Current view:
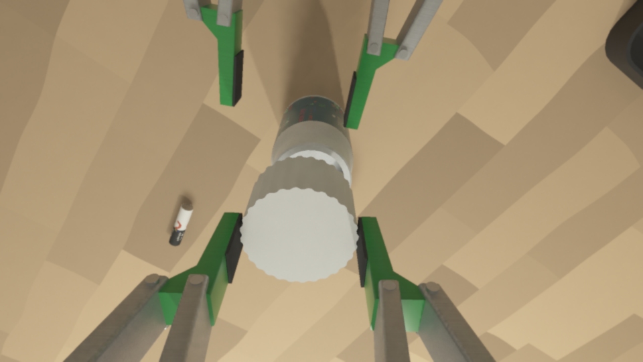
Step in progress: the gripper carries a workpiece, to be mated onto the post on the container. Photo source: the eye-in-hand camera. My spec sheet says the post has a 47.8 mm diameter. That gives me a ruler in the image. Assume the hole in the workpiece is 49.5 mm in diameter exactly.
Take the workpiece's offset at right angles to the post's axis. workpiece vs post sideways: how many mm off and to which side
4 mm, left
